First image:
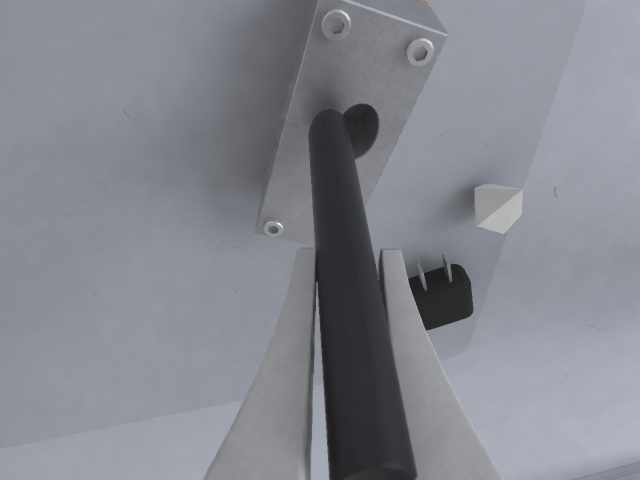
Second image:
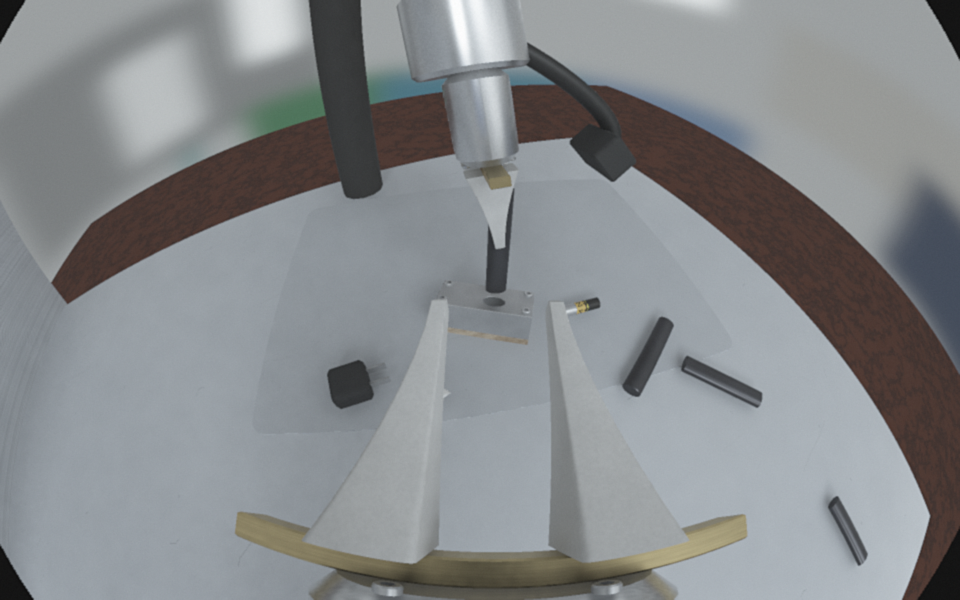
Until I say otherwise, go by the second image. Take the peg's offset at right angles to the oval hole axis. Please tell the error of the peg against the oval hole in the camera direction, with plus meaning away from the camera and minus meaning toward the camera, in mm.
+8 mm
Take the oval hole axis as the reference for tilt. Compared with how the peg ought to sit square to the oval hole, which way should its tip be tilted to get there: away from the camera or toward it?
Toward it
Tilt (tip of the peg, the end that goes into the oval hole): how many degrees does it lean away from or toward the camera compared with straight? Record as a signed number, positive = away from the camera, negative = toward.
3°
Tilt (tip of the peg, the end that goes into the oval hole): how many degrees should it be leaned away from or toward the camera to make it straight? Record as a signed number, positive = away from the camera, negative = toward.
-3°
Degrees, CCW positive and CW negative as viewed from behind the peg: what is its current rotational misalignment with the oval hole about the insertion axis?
18°
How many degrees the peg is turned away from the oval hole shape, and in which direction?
18° counterclockwise
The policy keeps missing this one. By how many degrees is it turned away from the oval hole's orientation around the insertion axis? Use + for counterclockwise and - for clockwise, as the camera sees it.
18°
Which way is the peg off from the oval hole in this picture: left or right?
right
